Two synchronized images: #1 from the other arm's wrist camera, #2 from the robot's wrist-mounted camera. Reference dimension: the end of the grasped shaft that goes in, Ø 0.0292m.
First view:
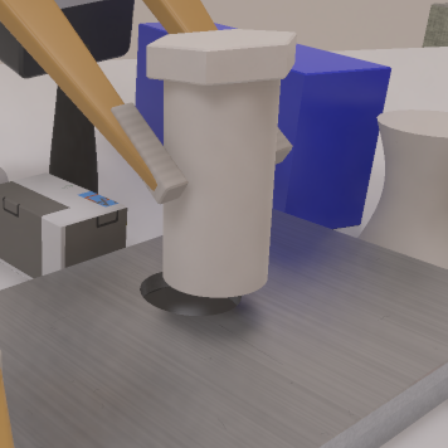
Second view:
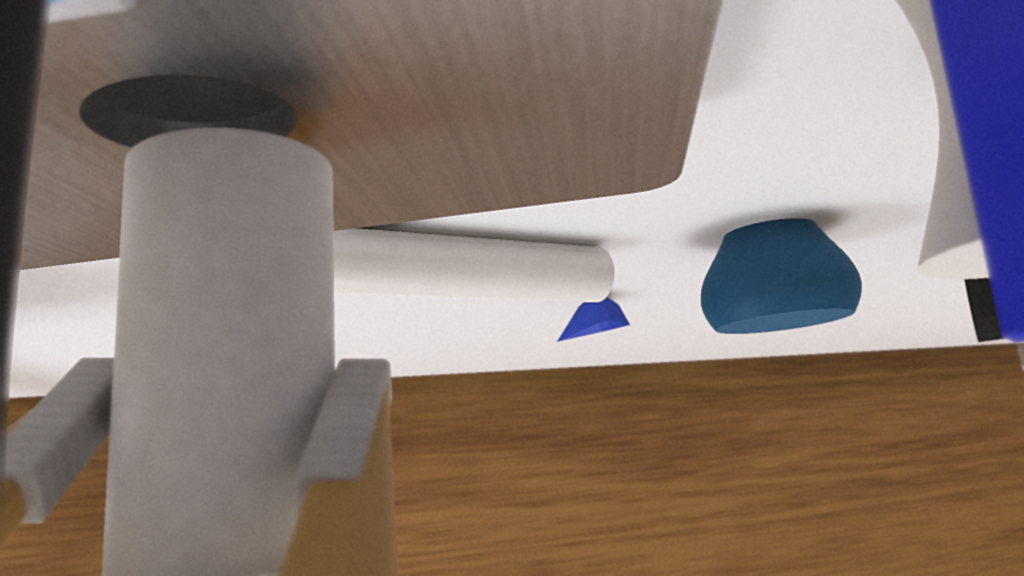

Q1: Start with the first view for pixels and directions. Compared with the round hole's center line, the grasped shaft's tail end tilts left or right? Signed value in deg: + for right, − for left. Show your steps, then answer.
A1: Leading end at (214, 275)
50 mm back along its center line: (220, 98)
If it were straight, that would be at (233, 100)
The difference has a component of 12.7 px left
At about 3.98 px/mm, that's 12.7 / 3.98 = 3.2 mm
Its tail end leans asin(3.2 / 50) = 4° that way, so its leading end points right
Answer: -4

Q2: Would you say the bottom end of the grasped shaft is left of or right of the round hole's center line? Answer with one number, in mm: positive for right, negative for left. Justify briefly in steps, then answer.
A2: Leading end at (214, 275), round hole at (190, 291)
Gap along the axis ≈ 6.4 mm
Pushed straight in, it lands at (212, 294)
Its miss has a component of 22.5 px right
Scale that way ≈ 3.5 px/mm
Offset = 22.5 / 3.5 = 6.4 mm
Answer: 6.4

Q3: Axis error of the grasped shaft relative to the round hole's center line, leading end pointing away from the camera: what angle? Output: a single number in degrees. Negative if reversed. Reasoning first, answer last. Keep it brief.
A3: Leading end at (214, 275)
50 mm back along its center line: (220, 98)
If it were straight, that would be at (233, 100)
The difference has a component of 1.0 px farther from the camera
At about 0.87 px/mm, that's 1.0 / 0.87 = 1.1 mm
Its tail end leans asin(1.1 / 50) = 1° that way, so its leading end points closer to the camera
Answer: -1

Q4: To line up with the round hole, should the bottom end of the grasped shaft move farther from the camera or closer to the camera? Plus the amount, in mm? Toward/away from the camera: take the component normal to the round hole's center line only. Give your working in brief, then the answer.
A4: The first view: leading end at (214, 275), round hole at (190, 291)
The second view: leading end at (232, 170), round hole at (192, 119)
Let g be the gap along the axis, d the offset away from the first view's camera, and s the offset to the right in the first view
s ≈ 6.4 mm
In the first view it looks 5.2 mm out along the axis: 0.89 g + 0.46 d - 0.01 s = 5.2
In the second view it looks 7.3 mm out along the axis: 0.92 g - 0.35 d + 0.16 s = 7.3
Solving: g = 6.4 mm, d = -1.0 mm
Answer: 1.0 mm farther
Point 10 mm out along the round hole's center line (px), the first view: (193, 260)
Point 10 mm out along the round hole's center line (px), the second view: (193, 185)
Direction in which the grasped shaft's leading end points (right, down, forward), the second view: [-0.06, -0.96, 0.27]
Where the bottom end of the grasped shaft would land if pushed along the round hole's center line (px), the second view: (230, 130)

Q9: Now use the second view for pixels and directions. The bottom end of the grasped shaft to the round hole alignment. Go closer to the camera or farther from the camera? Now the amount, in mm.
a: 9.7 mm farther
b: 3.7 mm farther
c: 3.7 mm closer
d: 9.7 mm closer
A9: c

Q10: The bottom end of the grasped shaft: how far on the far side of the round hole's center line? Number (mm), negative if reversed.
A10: 3.7
